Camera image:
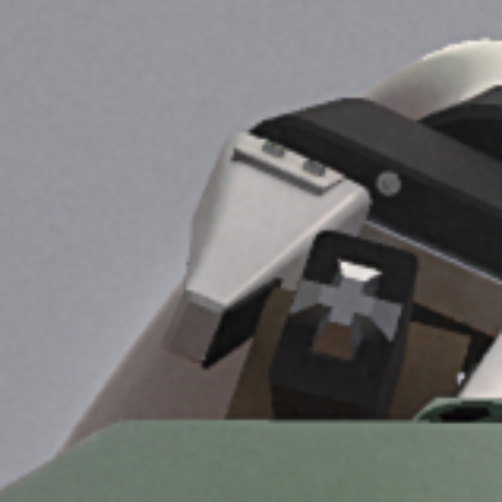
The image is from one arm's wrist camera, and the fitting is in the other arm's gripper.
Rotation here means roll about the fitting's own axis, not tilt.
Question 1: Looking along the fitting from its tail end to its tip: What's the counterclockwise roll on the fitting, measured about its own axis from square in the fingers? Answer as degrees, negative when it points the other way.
-10.1

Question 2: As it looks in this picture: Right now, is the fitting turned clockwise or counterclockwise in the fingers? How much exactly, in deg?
counterclockwise, 10.1°

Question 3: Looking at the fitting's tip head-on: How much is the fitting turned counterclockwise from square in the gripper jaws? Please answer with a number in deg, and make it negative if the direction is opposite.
+10.1
